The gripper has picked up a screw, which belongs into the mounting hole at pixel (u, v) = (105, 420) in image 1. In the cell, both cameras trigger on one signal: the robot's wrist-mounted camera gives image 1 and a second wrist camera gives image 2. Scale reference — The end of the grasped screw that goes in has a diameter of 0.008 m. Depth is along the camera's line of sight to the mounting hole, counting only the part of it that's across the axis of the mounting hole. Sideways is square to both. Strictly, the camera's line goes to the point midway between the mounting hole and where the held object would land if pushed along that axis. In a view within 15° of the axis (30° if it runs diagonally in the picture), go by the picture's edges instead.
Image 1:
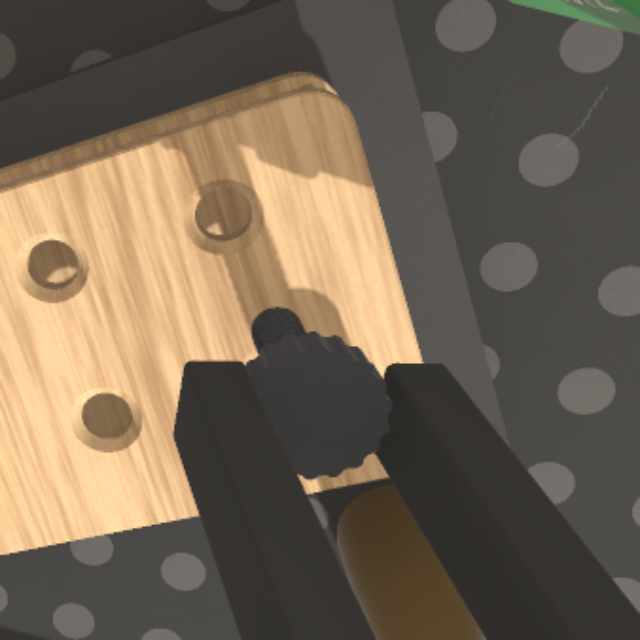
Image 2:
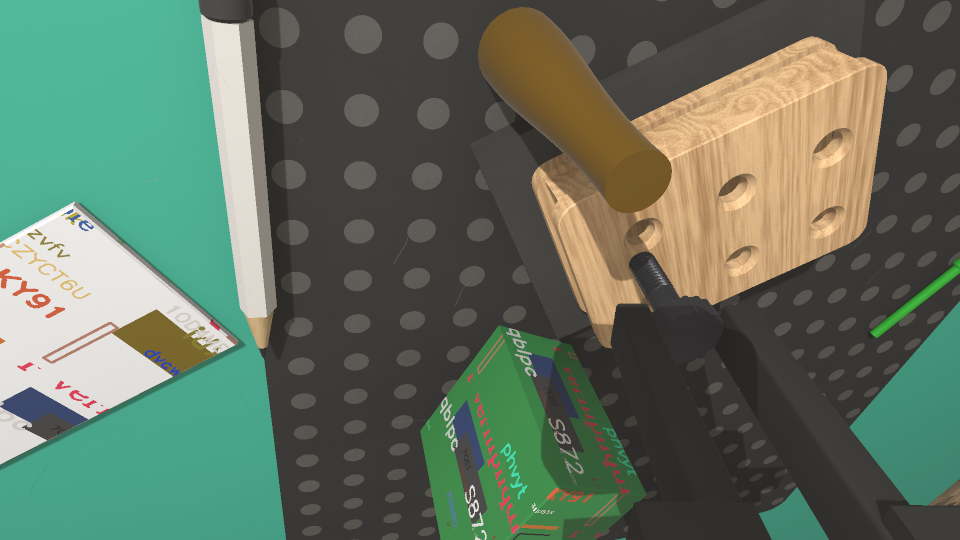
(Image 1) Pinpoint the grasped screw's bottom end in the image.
(275, 329)

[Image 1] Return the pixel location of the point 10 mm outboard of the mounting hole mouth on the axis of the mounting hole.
(100, 446)

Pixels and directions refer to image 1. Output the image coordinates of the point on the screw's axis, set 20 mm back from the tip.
(299, 379)

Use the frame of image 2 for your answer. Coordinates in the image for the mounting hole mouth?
(737, 192)

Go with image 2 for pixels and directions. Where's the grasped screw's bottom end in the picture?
(641, 261)

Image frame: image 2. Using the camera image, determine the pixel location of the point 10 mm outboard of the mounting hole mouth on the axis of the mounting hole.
(759, 211)

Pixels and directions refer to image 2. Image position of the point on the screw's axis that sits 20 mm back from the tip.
(668, 307)

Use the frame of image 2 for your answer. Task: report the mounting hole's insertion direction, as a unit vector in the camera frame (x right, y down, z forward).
[-0.24, -0.61, 0.76]

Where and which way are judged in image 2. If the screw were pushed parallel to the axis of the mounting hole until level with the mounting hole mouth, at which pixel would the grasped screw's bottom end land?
(640, 260)

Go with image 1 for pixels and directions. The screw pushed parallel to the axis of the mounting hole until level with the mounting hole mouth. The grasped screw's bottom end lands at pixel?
(275, 328)

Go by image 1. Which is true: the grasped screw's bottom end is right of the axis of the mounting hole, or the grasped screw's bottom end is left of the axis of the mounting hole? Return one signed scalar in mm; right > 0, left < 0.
27

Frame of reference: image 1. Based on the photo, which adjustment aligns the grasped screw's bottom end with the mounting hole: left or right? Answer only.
left

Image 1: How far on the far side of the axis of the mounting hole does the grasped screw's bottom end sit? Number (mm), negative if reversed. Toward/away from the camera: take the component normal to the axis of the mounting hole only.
-18

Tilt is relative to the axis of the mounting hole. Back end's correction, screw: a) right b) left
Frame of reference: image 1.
b

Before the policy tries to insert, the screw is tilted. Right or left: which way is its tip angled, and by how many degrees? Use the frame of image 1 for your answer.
Left, 6 degrees
